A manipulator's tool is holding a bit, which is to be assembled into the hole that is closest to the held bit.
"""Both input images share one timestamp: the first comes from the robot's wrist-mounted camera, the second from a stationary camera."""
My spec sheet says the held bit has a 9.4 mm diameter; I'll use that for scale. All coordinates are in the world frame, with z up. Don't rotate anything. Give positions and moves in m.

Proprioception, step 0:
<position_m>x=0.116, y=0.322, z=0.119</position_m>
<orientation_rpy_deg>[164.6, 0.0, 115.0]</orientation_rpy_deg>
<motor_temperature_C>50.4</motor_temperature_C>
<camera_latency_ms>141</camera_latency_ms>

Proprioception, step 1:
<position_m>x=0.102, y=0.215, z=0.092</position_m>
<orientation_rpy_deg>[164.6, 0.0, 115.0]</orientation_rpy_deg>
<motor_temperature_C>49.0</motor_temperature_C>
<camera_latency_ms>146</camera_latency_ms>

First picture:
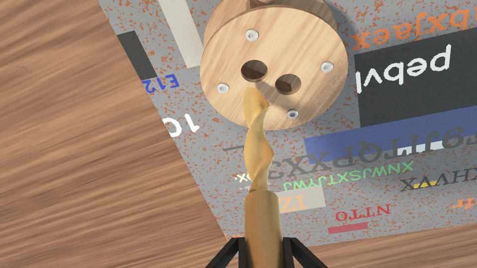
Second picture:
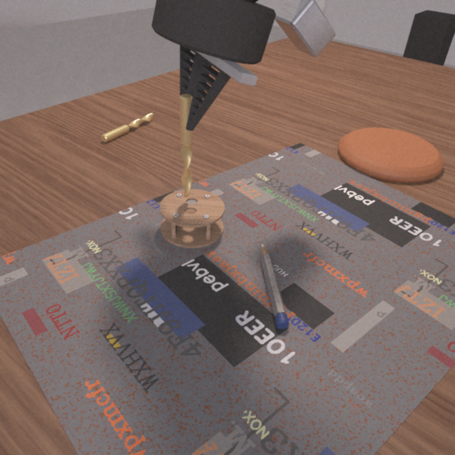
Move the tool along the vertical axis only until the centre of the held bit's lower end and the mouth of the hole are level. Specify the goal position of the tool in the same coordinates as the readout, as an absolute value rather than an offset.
x=0.102, y=0.215, z=0.084
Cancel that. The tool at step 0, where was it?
x=0.116, y=0.322, z=0.119
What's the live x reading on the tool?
0.102
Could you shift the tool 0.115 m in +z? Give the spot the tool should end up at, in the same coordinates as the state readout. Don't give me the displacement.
x=0.102, y=0.215, z=0.207
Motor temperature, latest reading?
49.0 C
